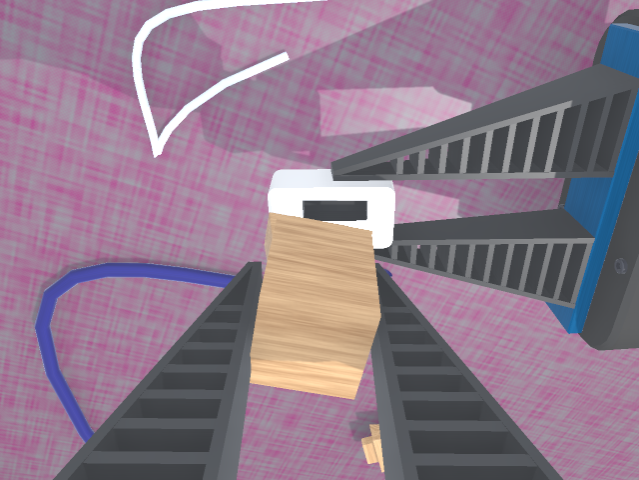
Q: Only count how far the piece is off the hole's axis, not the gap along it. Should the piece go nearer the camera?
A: Yes

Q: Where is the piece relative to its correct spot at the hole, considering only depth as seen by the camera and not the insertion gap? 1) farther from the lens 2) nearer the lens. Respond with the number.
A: 1

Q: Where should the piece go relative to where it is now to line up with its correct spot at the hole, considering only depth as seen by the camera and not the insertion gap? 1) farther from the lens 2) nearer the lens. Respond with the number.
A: 2

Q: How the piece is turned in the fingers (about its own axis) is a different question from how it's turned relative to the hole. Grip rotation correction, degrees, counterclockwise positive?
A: +10°

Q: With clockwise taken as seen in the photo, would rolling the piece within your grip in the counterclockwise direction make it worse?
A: No

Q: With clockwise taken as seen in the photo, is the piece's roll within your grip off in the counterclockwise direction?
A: No

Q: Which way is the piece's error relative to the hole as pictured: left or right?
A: Left

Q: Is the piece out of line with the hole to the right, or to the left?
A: left

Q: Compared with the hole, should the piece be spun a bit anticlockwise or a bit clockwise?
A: anticlockwise
